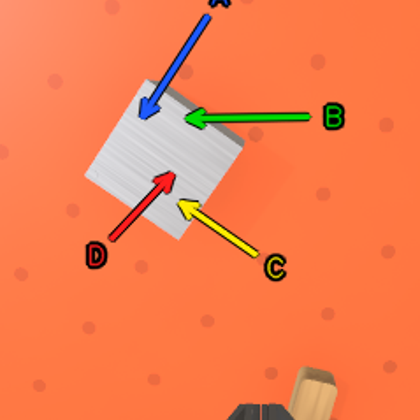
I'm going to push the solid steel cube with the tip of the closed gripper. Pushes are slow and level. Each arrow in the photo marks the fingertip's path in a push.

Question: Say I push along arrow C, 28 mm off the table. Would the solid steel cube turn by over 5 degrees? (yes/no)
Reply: yes
